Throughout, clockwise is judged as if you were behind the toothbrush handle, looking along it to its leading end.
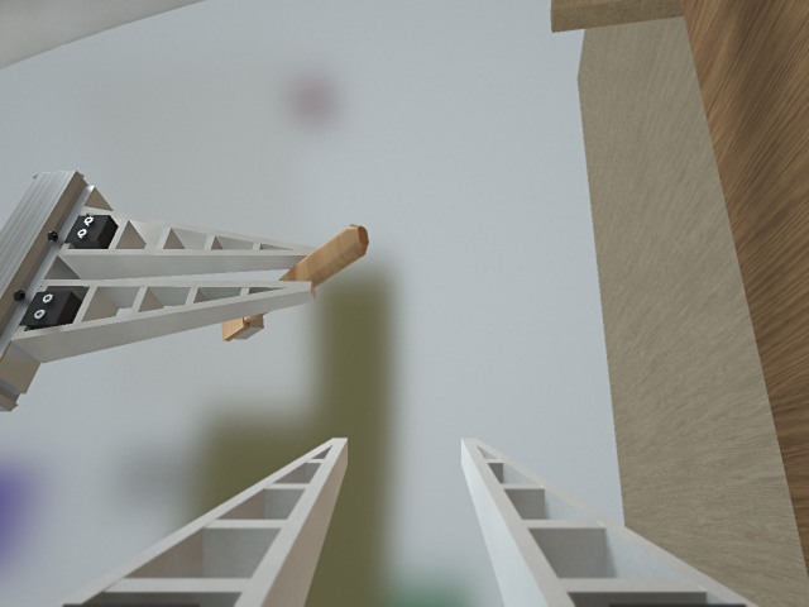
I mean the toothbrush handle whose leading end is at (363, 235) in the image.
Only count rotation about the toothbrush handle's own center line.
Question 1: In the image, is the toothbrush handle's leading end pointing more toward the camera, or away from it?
Toward
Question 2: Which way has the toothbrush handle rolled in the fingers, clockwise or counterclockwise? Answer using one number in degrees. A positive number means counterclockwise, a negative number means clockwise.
-19.7
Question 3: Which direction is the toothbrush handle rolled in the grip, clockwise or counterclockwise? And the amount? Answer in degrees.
Clockwise, 19.7 degrees
